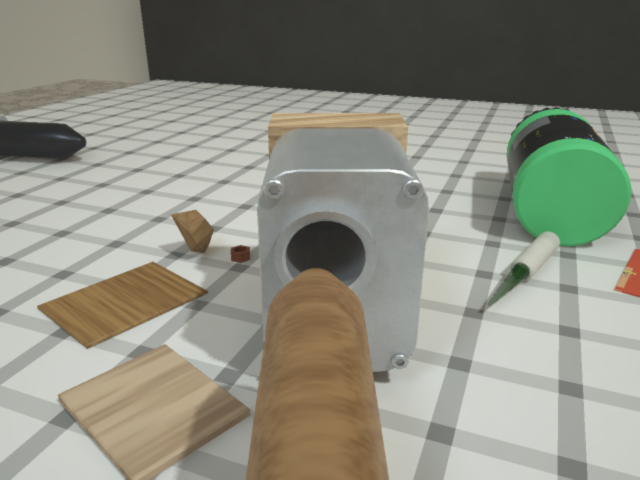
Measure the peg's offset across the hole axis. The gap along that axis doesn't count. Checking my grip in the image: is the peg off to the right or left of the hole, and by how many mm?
Left, 2.9 mm
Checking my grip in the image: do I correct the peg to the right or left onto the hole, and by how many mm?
Right, 2.9 mm
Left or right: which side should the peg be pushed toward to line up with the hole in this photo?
right
